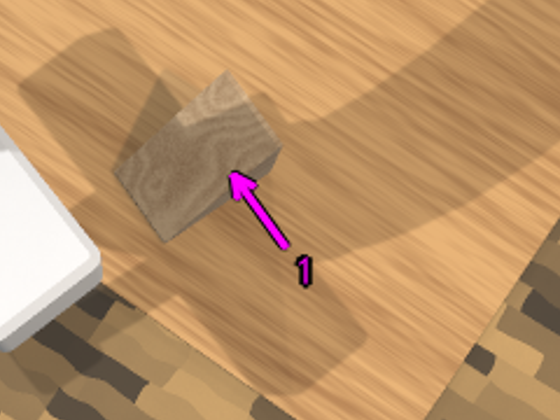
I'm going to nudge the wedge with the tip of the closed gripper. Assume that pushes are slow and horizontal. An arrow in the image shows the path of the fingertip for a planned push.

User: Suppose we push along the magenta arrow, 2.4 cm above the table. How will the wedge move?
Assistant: It slides along with almost no turn.

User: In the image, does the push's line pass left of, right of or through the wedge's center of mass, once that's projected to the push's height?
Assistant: Through it

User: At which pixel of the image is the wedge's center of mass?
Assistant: [210, 153]

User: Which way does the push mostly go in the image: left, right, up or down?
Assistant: up

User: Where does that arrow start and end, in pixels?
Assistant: From [284, 245] to [234, 176]
